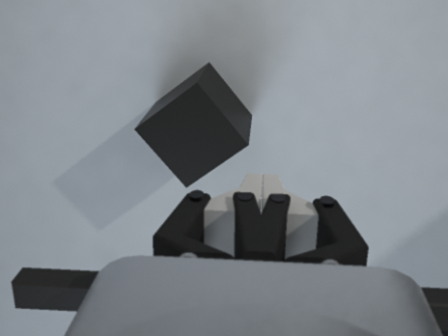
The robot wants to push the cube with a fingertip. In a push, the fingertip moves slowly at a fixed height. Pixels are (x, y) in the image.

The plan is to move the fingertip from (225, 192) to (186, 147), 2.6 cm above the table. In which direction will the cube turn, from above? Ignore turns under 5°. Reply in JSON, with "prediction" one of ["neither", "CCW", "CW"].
{"prediction": "CW"}
